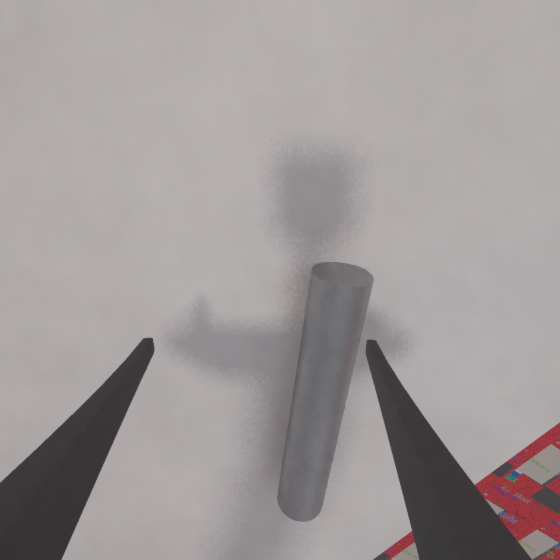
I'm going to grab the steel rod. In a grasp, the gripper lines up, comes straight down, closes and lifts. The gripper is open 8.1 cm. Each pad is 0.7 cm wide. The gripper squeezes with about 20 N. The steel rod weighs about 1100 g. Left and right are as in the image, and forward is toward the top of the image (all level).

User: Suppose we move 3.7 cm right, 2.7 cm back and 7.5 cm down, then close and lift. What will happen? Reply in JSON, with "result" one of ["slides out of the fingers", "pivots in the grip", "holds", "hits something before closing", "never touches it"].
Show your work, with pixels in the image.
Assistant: Open fingertips: (262, 312) and (401, 313)
Their height above the table: 0.4 cm
Way in: clear.
The fingers overlap it by 2.9 cm from their tips.
Width at the pads: 3.3 cm
Once gripped, the pads press on it about 5° from head-on.
Weight: about 1100 g
Center of mass: (318, 403), 5.7 cm horizontally from the middle of where it's gripped
That's more twist than the pads can resist.
Answer: {"result": "pivots in the grip"}

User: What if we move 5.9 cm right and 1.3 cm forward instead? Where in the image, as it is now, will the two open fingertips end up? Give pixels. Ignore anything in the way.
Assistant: (310, 315) and (533, 316)

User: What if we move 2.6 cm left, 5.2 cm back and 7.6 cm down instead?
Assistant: (161, 345) and (292, 347)

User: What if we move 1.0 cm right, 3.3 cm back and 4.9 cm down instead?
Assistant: (208, 346) and (361, 347)

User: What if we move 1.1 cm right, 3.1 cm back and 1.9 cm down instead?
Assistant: (198, 377) and (375, 379)

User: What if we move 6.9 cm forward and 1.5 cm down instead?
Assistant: (141, 152) and (376, 152)

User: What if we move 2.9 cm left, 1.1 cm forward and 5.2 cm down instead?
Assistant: (125, 266) and (289, 267)

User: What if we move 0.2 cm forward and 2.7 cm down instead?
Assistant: (172, 307) and (355, 308)
